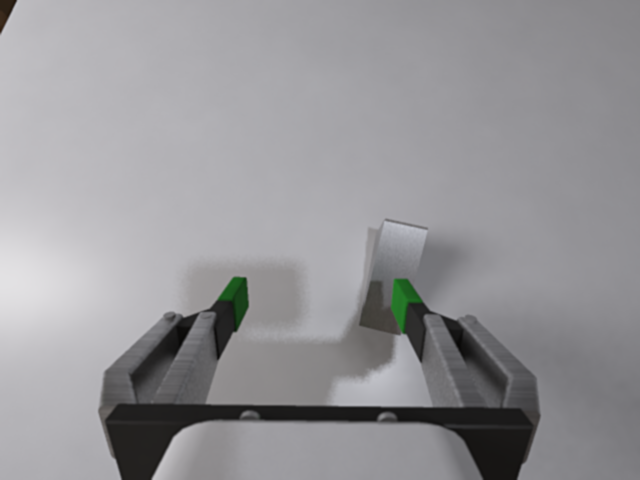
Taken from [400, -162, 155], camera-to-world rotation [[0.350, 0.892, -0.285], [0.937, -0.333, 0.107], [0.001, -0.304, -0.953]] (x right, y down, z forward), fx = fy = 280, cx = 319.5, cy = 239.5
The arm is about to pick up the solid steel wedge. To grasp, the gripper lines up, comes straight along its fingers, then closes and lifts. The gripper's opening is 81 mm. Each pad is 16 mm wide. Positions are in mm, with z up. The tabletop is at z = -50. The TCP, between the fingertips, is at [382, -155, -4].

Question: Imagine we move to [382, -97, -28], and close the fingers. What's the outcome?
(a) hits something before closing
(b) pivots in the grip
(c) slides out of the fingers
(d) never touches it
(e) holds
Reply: c

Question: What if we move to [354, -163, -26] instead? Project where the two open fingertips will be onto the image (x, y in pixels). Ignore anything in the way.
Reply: [232, 260] and [353, 262]

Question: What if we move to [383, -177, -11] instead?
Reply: [213, 308] and [353, 310]
